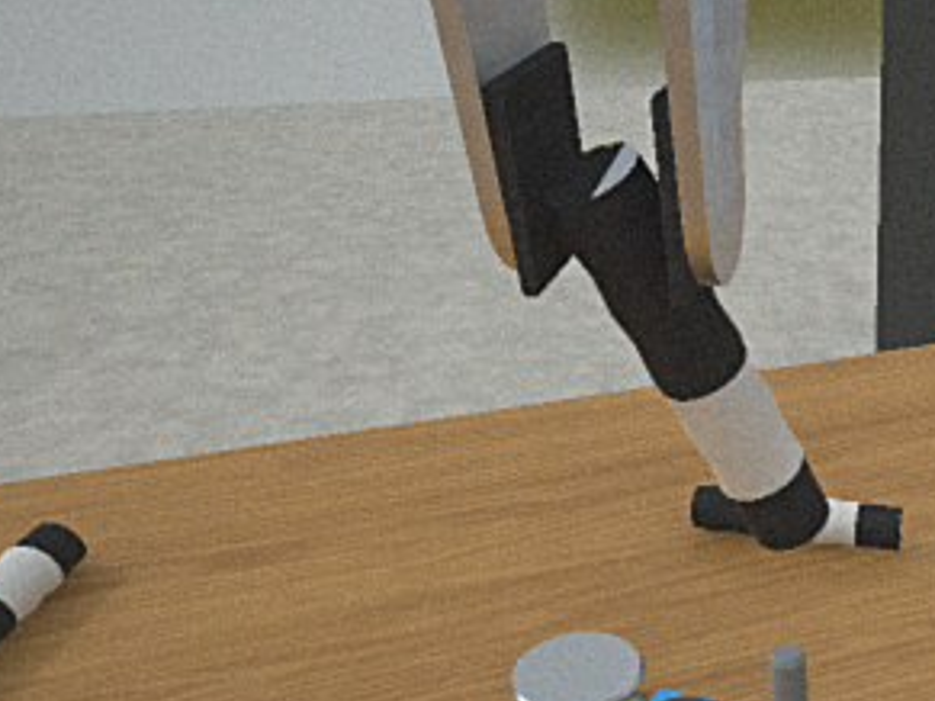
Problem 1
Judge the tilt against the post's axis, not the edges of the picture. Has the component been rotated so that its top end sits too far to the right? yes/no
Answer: no
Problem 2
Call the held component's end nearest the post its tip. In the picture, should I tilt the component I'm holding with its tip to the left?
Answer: Yes
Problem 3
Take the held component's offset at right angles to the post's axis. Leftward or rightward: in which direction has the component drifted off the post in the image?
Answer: Rightward
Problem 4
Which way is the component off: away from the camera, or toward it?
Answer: away
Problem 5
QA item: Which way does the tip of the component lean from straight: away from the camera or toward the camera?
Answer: The tip leans 13° away from the camera.
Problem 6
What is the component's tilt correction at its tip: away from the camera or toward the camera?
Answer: The tip needs 13° toward the camera.
